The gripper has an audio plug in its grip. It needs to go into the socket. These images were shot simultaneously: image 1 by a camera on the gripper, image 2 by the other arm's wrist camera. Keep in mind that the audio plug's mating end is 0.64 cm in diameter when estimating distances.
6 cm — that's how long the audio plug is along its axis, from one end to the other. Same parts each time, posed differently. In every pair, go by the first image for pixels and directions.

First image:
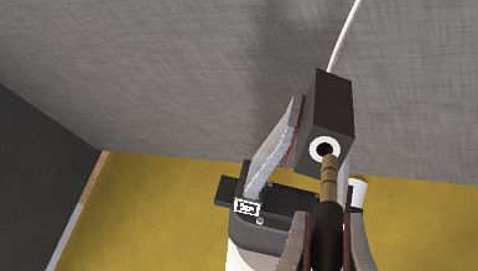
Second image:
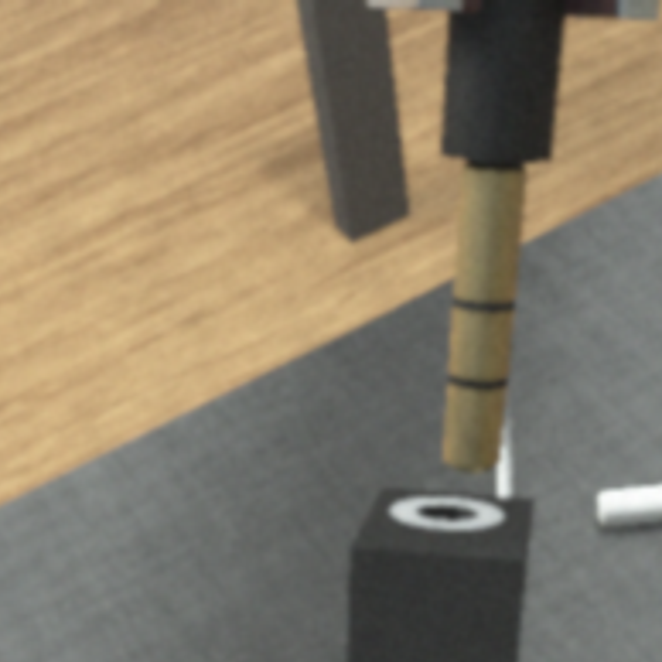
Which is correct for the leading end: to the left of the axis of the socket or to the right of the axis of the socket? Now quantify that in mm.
2.2 mm right

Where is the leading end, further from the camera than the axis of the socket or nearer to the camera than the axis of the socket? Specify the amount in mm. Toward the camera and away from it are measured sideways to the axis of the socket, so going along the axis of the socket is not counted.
0.9 mm further

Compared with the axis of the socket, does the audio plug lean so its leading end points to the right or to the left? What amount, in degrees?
1 degree right
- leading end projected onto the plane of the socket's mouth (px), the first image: [330, 151]

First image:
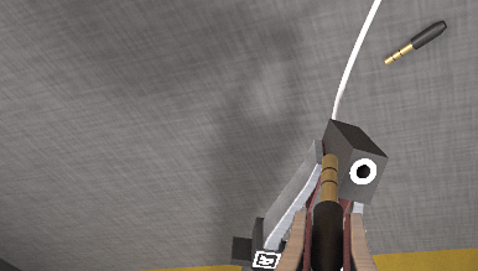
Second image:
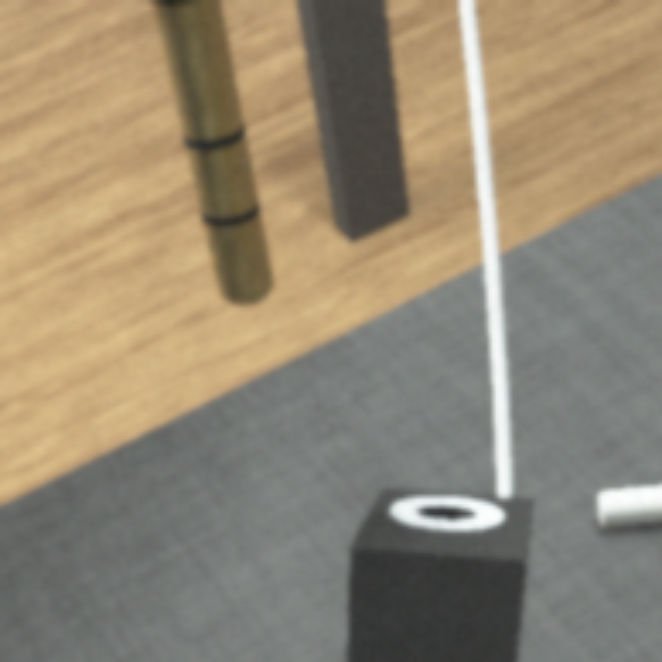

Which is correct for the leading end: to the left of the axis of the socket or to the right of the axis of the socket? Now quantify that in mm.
20.5 mm left

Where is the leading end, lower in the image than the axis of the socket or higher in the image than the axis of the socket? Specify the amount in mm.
14.7 mm higher

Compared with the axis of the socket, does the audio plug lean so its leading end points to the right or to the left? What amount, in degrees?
12 degrees right
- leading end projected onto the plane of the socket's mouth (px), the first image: [320, 143]

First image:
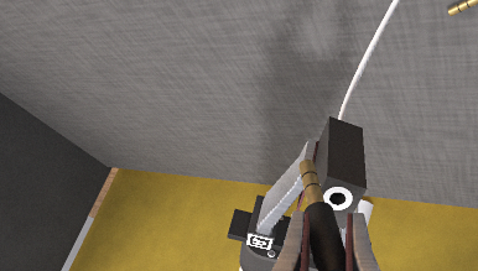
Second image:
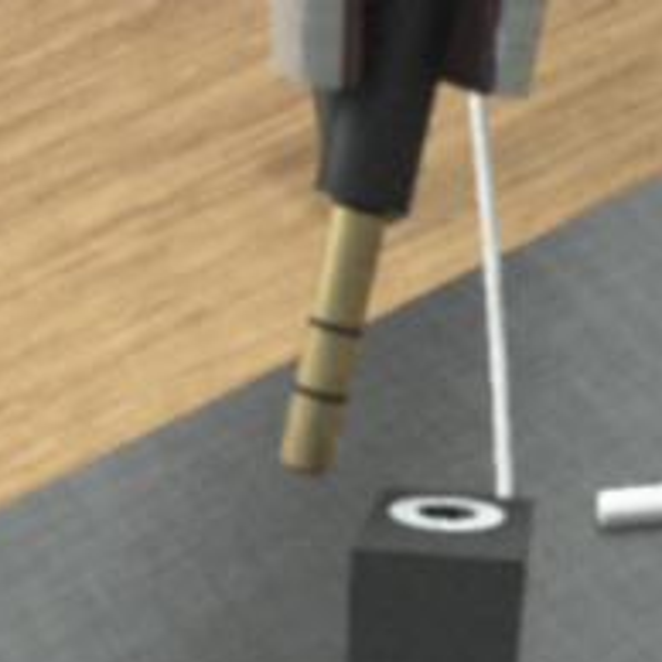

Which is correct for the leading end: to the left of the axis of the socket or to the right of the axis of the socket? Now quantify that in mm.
13.8 mm left

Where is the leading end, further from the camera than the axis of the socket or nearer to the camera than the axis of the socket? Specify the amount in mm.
17.1 mm nearer

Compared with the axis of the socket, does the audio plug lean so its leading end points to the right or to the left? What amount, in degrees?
12 degrees left
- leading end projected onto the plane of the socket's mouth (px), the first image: [306, 163]
